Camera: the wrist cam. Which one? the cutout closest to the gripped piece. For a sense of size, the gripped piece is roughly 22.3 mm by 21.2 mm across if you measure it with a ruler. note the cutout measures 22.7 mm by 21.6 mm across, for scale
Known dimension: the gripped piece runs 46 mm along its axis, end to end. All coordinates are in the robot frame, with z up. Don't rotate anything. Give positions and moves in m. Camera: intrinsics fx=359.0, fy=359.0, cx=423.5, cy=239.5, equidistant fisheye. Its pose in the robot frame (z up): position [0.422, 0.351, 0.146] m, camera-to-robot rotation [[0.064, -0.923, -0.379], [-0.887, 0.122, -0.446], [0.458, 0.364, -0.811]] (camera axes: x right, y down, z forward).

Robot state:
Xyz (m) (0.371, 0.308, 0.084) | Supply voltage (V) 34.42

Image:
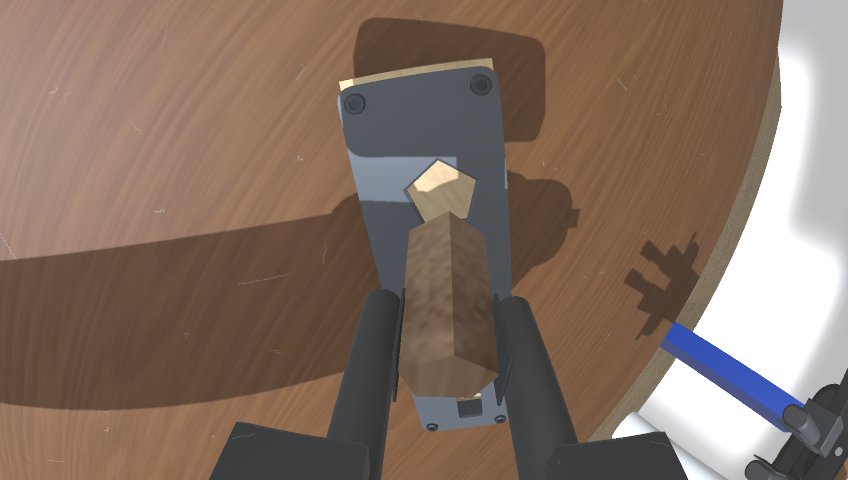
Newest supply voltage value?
34.42 V

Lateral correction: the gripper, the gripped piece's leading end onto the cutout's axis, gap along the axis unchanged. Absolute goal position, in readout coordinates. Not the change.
(0.381, 0.309, 0.084)
